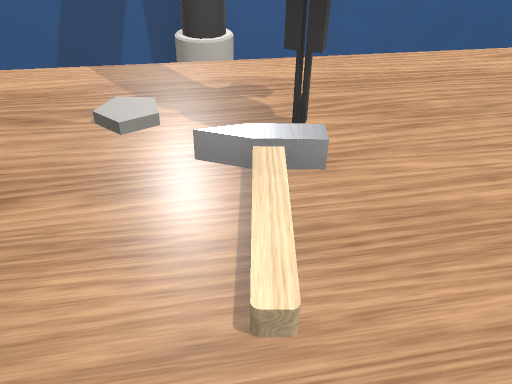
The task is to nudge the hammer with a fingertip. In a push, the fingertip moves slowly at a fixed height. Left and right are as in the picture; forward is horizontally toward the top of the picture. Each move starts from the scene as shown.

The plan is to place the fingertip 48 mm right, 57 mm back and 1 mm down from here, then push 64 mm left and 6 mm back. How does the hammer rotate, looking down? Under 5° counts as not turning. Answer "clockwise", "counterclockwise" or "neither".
neither

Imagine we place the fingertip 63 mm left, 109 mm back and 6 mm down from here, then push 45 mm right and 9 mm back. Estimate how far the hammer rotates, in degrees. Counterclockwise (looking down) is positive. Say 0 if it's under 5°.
29

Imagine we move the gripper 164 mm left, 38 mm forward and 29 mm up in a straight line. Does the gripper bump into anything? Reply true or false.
false

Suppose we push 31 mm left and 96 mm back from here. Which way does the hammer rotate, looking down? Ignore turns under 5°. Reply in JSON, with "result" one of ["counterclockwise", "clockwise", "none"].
{"result": "clockwise"}

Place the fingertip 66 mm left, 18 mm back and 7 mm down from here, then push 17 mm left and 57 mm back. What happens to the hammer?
It slides, and turns counterclockwise by about 25° (seen from above).

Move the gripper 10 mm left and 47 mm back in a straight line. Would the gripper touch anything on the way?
Yes
